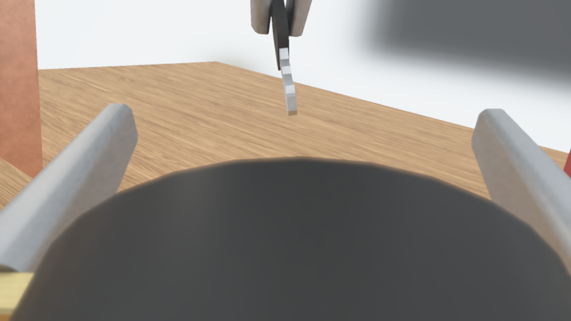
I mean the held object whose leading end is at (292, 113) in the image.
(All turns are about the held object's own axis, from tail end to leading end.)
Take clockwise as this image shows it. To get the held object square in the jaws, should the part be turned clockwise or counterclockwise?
clockwise
